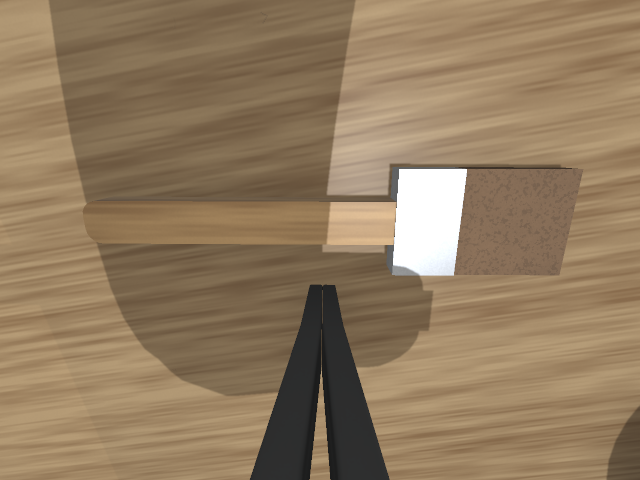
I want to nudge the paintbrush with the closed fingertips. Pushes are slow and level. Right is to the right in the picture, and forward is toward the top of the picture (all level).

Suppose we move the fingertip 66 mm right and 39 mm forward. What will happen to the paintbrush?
It slides, and turns counterclockwise by about 15° (seen from above).
